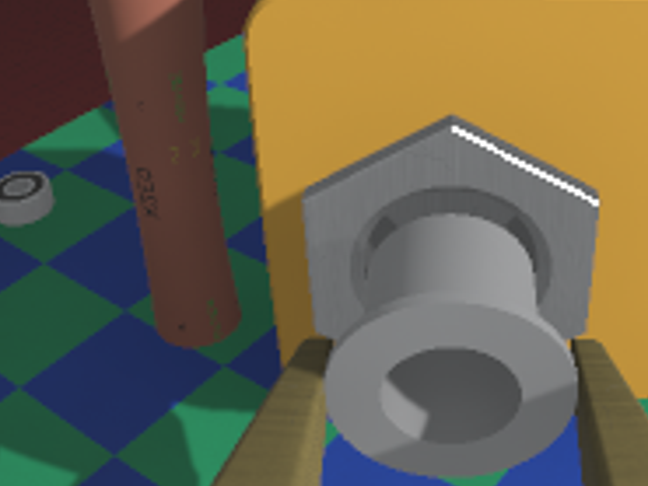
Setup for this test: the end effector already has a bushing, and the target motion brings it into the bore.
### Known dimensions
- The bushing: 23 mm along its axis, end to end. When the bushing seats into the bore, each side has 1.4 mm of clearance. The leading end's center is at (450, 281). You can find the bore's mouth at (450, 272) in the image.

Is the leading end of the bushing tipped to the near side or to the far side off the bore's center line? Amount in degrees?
Near side, 2°
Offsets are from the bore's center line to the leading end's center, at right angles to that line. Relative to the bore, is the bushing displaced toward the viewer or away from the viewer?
Toward the viewer
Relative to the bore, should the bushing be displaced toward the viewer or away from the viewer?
Away from the viewer
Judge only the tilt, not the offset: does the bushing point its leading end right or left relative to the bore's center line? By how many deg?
0°
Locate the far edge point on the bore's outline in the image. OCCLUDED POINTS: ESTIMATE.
(450, 338)
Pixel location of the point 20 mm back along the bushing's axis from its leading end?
(450, 380)
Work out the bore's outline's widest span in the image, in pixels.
175 px
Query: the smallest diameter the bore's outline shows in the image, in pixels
139 px
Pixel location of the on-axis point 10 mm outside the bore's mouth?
(450, 314)
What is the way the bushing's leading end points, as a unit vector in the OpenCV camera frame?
[-0.03, -0.59, 0.81]
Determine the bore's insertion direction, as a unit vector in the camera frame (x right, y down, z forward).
[-0.03, -0.56, 0.83]
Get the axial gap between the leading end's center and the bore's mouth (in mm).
6.4 mm
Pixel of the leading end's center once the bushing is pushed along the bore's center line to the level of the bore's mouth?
(450, 254)
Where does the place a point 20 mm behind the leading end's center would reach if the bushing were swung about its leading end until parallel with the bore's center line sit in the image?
(450, 375)
